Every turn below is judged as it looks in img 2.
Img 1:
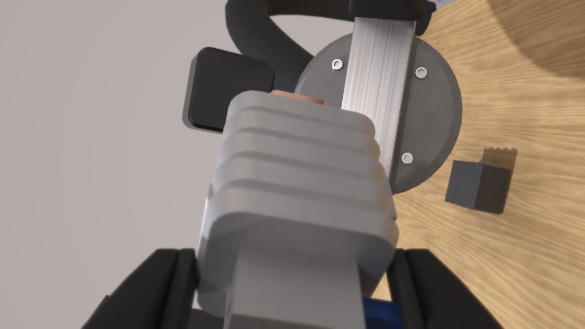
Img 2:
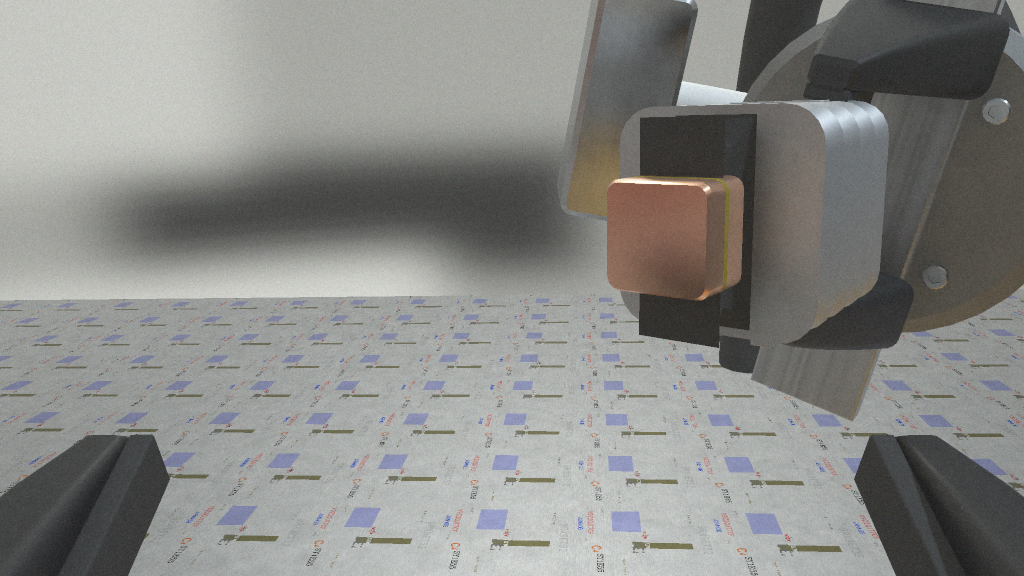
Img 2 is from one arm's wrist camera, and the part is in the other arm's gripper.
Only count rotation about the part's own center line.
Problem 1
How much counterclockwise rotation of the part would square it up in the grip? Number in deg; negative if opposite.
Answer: -14
